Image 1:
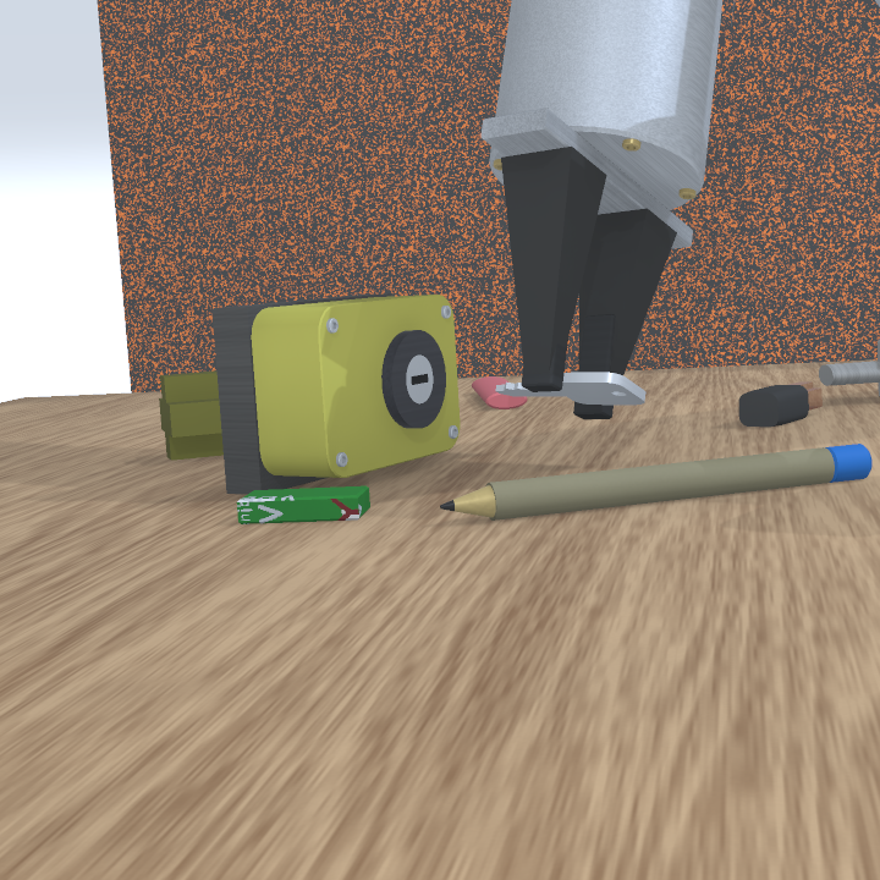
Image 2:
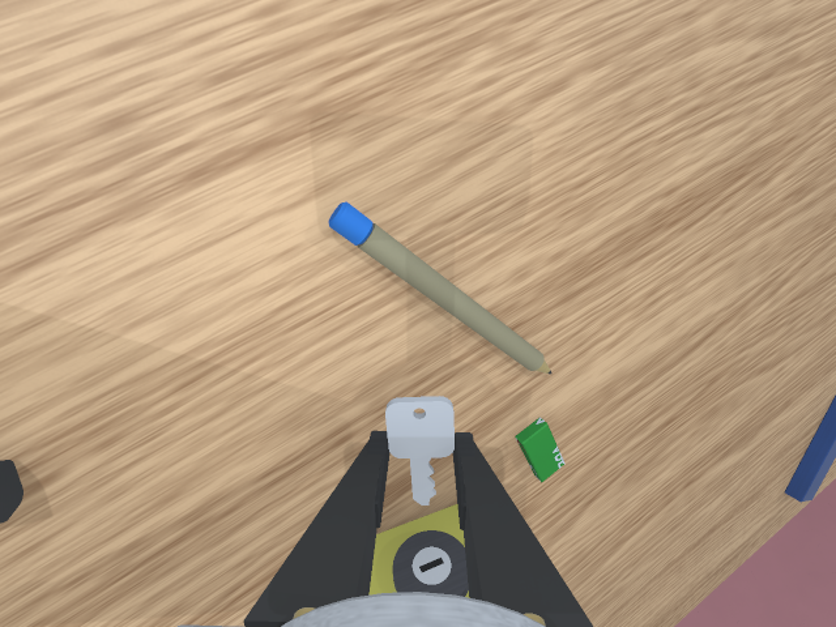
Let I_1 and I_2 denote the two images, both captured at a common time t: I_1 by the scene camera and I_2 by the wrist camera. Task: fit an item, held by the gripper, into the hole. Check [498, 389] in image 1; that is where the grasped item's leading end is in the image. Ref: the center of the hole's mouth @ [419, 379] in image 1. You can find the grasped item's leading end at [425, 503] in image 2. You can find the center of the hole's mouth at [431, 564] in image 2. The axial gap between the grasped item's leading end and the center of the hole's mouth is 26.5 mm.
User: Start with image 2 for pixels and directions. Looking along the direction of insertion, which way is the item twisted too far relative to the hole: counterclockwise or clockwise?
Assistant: clockwise
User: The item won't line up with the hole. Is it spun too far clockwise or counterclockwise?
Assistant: It's spun 23° too far clockwise.
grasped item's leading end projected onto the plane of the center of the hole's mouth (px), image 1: [420, 389]
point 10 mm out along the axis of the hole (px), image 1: [448, 379]
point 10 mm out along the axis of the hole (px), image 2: [430, 545]
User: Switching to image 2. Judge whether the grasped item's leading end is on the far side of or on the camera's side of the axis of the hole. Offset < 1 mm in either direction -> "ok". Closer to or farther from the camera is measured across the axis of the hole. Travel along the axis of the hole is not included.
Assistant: far side
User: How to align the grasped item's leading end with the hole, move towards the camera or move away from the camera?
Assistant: towards
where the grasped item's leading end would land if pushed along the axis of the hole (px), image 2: [428, 557]
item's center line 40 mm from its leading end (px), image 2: [419, 405]
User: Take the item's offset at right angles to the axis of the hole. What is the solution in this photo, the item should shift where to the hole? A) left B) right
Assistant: B
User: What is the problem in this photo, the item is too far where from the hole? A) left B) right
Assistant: A
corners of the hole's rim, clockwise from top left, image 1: [410, 376], [427, 373], [428, 382], [411, 385]
